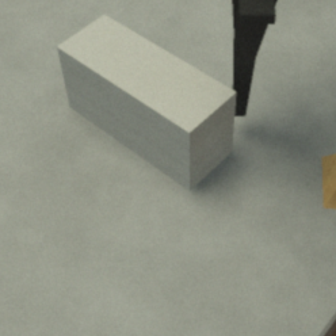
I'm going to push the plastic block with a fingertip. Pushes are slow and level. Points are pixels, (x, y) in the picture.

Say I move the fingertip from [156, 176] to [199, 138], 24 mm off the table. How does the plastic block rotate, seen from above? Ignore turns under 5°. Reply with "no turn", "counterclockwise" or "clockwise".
counterclockwise
